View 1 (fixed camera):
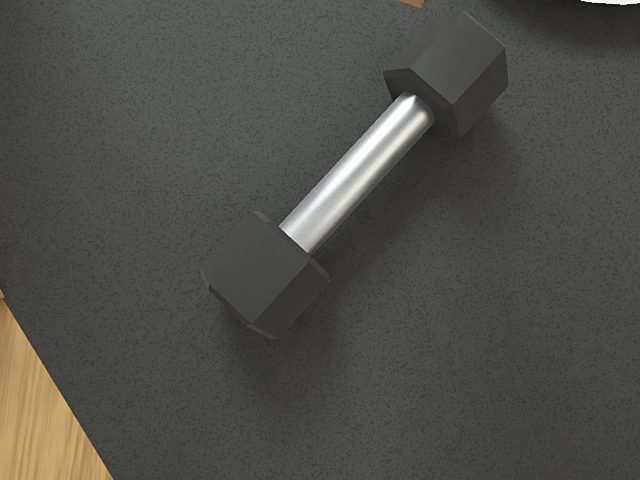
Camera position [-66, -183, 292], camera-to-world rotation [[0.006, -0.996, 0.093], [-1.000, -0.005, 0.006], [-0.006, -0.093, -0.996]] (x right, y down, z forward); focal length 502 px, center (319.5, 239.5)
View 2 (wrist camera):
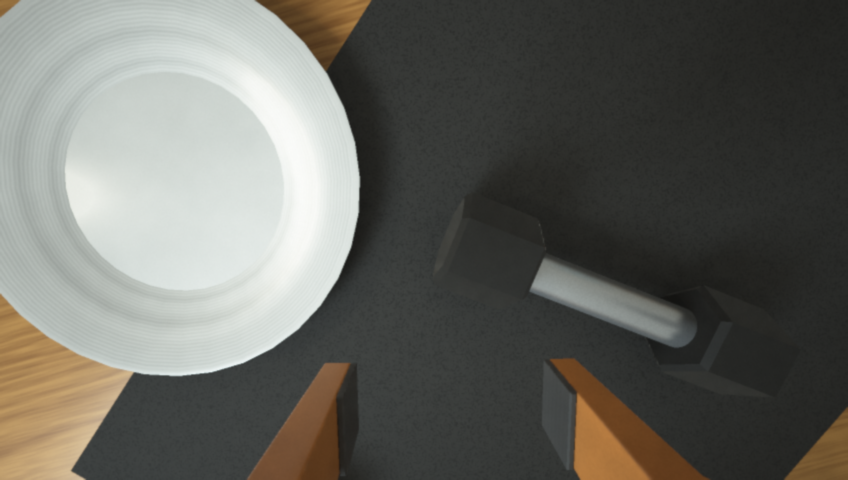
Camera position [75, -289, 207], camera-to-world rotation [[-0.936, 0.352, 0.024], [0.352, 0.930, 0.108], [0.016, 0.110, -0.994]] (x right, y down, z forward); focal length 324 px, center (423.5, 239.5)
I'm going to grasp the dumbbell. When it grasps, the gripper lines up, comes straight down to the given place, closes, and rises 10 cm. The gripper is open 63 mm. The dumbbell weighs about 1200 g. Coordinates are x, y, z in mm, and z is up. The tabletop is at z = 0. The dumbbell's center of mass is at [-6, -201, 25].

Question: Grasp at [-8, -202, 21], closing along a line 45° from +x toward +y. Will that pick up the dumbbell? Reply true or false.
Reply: true
